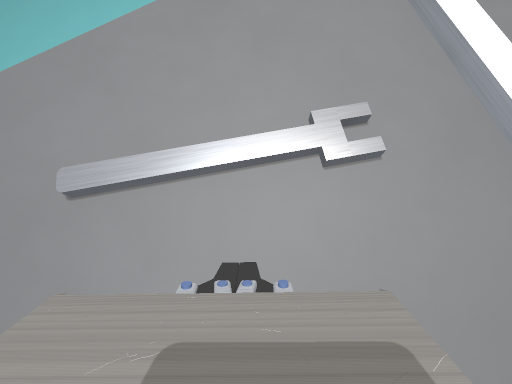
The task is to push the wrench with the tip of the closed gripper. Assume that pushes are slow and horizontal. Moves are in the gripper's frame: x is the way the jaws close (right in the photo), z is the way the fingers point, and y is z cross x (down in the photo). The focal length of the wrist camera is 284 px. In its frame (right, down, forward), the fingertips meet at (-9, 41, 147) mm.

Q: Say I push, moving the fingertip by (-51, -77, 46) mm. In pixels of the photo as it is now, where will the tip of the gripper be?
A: (160, 124)

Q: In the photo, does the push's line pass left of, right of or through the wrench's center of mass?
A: Left of it

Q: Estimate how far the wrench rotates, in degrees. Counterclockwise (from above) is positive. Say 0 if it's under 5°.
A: -24

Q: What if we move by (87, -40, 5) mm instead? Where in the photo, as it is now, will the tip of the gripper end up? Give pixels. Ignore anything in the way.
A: (408, 191)
